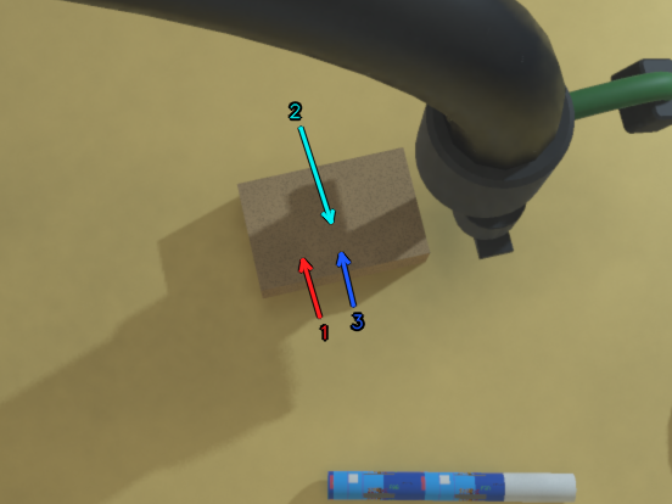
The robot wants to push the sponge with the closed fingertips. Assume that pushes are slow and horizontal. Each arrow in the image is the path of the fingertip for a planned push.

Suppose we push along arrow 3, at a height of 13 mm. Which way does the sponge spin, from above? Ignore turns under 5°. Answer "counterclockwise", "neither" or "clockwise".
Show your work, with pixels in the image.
The push goes from (353, 305) to (341, 254).
In the image, it goes mostly up.
The center of mass is at (332, 223).
The push's line passes through the center of mass.
Pushing up, through the center of mass, slides it with almost no turn.
Answer: neither
